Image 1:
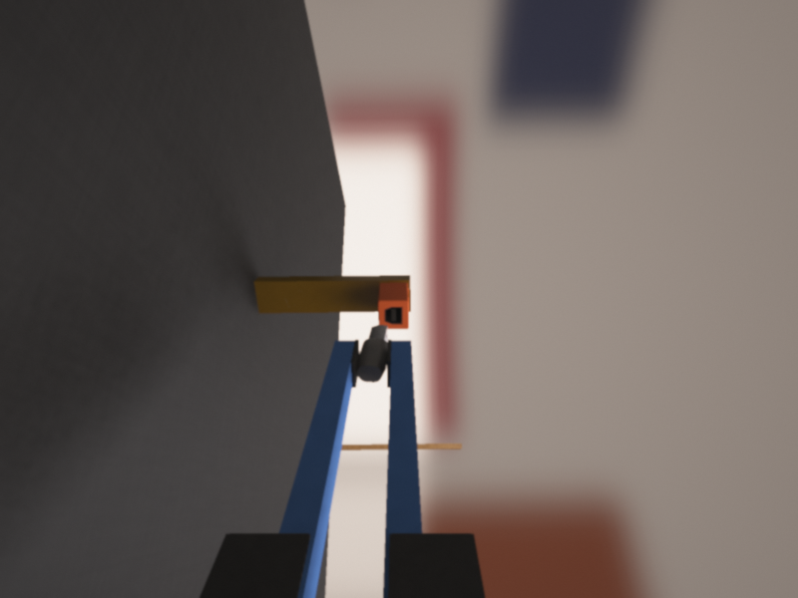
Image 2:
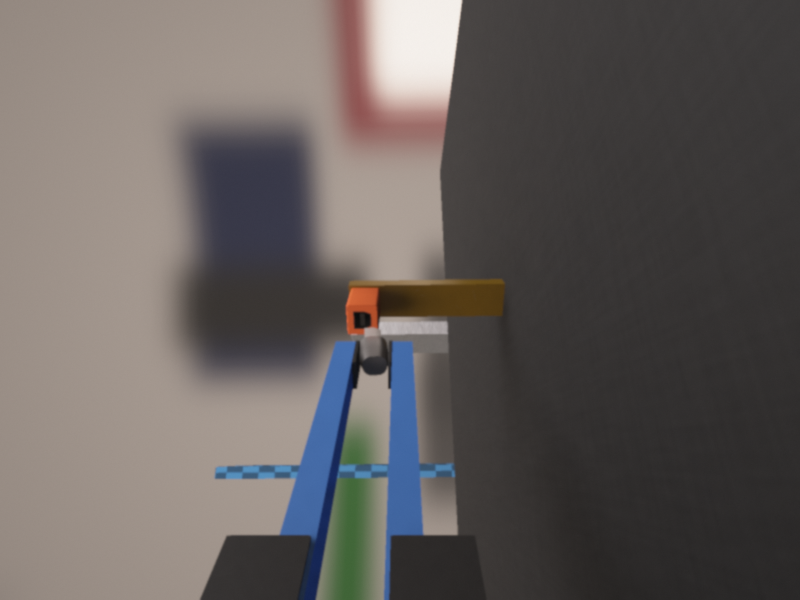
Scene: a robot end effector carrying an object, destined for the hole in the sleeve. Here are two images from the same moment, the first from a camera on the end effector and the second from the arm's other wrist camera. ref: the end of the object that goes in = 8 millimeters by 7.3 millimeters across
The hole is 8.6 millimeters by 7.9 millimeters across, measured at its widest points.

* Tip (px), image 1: [379, 332]
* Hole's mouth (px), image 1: [393, 315]
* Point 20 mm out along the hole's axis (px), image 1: [393, 335]
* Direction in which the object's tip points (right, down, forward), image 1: [0.09, -0.47, 0.88]
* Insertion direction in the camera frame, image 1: [0.00, -0.40, 0.92]
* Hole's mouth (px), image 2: [362, 320]
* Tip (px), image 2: [372, 335]
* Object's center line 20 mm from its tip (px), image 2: [374, 354]
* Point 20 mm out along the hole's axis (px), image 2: [358, 338]
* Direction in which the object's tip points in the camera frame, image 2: [-0.09, -0.30, 0.95]
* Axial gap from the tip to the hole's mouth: 17 mm
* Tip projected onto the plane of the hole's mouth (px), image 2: [374, 319]
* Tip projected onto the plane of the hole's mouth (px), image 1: [381, 315]

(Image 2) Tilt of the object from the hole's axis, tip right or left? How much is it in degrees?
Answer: 4° left

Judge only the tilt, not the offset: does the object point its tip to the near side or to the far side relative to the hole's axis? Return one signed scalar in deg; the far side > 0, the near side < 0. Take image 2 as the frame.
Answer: 5

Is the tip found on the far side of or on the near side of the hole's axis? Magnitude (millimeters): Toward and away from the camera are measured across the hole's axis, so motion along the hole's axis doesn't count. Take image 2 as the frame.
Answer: 1 mm to the near side
